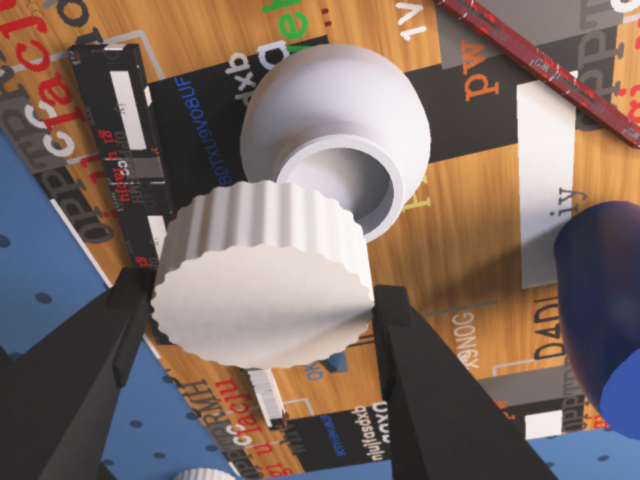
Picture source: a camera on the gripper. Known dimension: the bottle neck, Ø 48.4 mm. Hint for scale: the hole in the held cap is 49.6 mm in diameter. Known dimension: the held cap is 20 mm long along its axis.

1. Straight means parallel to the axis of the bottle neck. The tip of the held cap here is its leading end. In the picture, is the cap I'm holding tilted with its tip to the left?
Yes
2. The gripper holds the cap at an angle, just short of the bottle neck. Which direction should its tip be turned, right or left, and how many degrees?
Right, 2 degrees
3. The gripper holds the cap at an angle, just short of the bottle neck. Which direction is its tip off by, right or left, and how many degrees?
Left, 2 degrees
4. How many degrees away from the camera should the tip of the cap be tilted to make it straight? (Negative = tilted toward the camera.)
12°
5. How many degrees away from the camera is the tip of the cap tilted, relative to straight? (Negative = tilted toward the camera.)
-12°
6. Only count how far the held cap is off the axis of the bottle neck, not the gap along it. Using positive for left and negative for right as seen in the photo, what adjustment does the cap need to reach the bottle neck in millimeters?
-22.3 mm
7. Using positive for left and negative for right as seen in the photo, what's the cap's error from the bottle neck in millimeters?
+22.3 mm
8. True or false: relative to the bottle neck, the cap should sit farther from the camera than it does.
True
